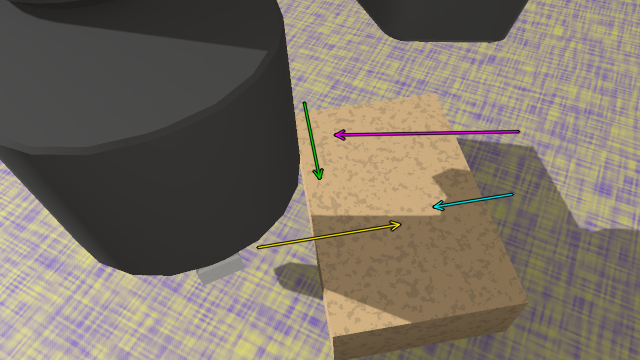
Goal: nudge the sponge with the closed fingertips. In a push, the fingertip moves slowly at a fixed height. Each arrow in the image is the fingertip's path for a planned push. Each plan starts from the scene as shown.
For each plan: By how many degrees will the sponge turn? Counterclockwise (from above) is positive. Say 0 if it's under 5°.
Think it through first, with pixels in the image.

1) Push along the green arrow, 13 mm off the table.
Center of mass: [390, 213]
Path: [304, 102] to [319, 178]
Looking along the push, its line passes 25 mm right of the center of mass.
Pushing on the right turns it counterclockwise.
Answer: 16

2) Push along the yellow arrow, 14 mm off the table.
Center of mass: [390, 213]
Path: [258, 247] to [399, 224]
Looking along the push, its line passes 6 mm right of the center of mass.
Pushing on the right turns it counterclockwise.
Answer: 19
